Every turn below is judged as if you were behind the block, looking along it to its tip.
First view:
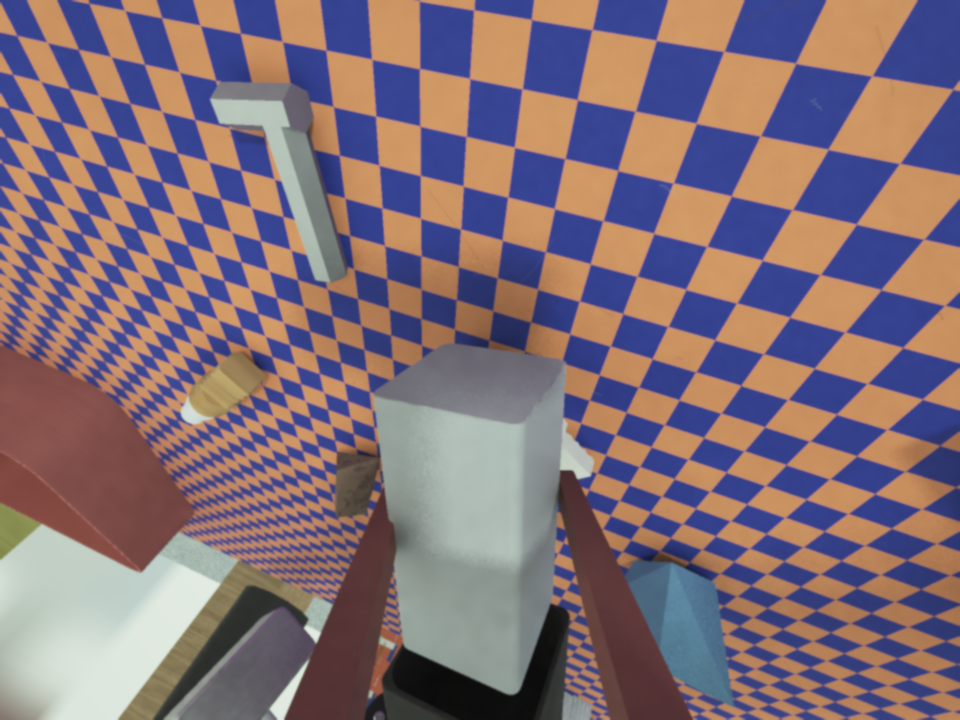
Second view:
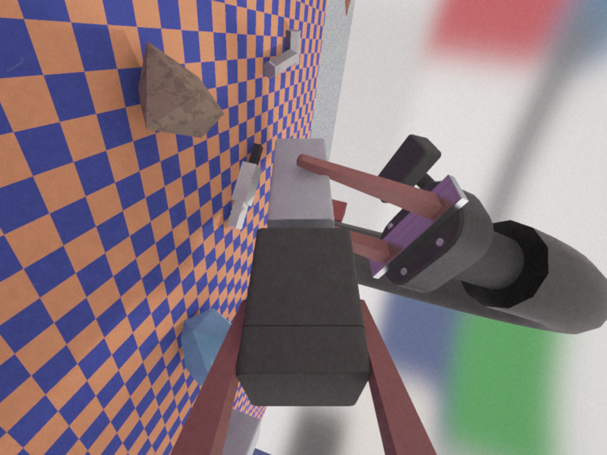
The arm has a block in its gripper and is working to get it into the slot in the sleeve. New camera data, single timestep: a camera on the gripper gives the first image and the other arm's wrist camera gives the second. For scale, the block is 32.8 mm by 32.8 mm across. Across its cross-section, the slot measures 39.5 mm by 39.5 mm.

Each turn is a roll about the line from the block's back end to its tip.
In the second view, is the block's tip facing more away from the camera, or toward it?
toward

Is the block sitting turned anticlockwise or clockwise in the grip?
clockwise

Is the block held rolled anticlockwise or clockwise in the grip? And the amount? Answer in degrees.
clockwise, 24.9°
